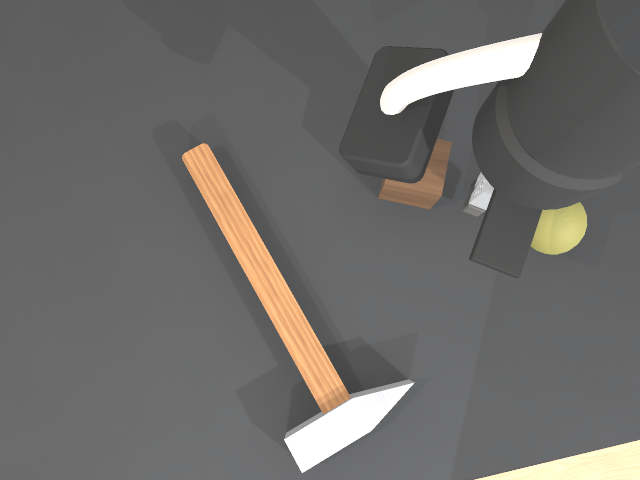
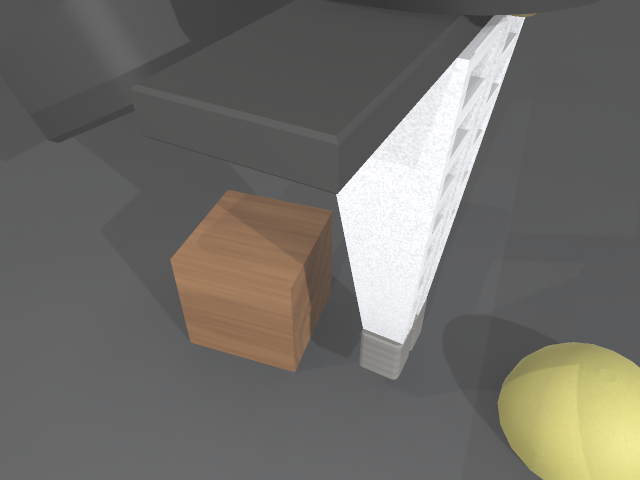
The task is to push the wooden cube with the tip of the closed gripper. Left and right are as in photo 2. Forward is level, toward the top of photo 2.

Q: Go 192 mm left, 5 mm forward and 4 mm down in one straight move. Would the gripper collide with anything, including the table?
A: Yes.
